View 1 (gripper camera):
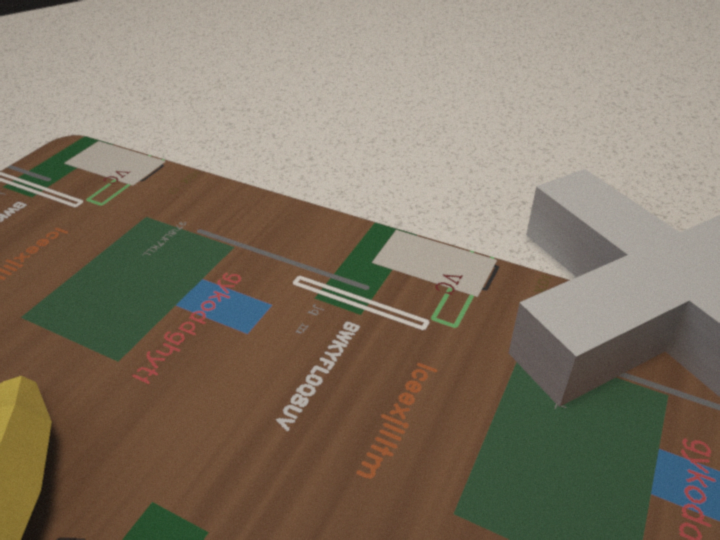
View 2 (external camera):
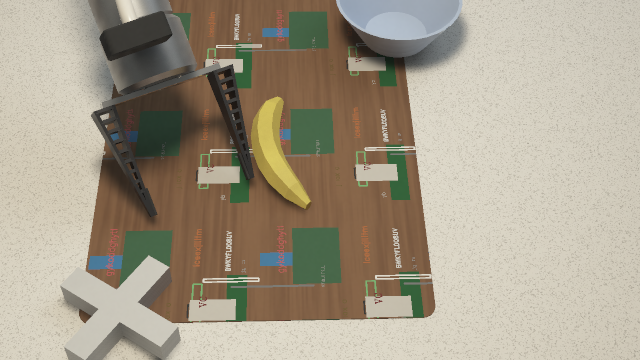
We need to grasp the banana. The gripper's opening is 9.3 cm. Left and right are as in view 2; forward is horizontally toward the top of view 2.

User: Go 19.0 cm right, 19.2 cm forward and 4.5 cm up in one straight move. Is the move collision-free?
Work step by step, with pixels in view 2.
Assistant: Path of the gripper's tip: [202, 197] to [396, 28]
Height above the table: 1.0 cm to 5.5 cm
After 0.9 cm, a finger hits the banana at [258, 167].
Answer: No.
